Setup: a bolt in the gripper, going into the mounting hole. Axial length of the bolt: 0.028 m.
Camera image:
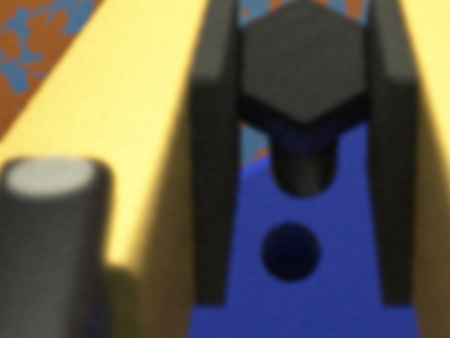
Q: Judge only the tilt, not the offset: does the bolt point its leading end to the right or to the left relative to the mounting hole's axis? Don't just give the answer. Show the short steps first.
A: Leading end at [303, 167]
20 mm back along its center line: [303, 93]
If it were straight, that would be at [311, 92]
The difference has a component of 7.5 px to the left
At about 10.27 px/mm, that's 7.5 / 10.27 = 0.7 mm
Its rear end leans asin(0.7 / 20) = 2° that way, so its leading end points to the right
So: right
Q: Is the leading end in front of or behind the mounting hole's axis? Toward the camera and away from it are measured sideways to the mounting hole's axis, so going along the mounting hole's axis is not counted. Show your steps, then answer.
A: Leading end at [303, 167], mounting hole at [290, 251]
Gap along the axis ≈ 26.3 mm
Pushed straight in, it lands at [296, 238]
Its miss has a component of 13.6 px away from the viewer
Scale that way ≈ 7.43 px/mm
Offset = 13.6 / 7.43 = 1.8 mm
So: behind
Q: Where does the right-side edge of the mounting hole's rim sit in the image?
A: [321, 255]
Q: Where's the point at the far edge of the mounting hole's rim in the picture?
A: [293, 221]
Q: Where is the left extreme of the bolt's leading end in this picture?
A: [270, 164]
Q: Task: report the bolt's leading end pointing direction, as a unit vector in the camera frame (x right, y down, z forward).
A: [0.00, 0.53, 0.85]
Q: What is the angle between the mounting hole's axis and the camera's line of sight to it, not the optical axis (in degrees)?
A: 17
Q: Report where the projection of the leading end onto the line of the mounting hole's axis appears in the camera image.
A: [297, 182]
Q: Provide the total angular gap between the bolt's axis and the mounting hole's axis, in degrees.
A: 2
